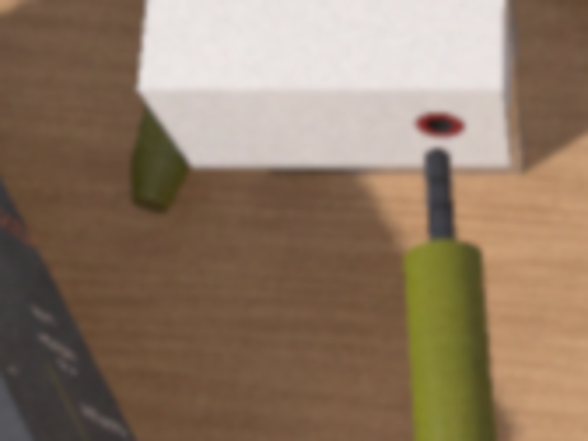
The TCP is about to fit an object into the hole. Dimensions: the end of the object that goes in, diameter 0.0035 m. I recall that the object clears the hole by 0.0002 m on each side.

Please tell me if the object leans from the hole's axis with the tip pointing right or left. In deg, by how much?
Left, 5°
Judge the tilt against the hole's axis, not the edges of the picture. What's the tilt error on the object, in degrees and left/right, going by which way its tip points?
5° left
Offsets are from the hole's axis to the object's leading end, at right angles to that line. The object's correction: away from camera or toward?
Away from the camera.
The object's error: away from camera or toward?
Toward the camera.
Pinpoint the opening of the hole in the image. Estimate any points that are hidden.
(439, 125)
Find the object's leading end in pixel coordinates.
(436, 152)
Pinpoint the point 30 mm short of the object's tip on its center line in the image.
(452, 381)
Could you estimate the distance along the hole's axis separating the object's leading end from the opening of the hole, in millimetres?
6.6 mm
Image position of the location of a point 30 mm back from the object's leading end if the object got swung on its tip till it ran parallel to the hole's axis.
(429, 382)
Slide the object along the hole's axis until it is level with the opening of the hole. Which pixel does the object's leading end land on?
(438, 104)
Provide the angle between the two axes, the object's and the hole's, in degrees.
5°
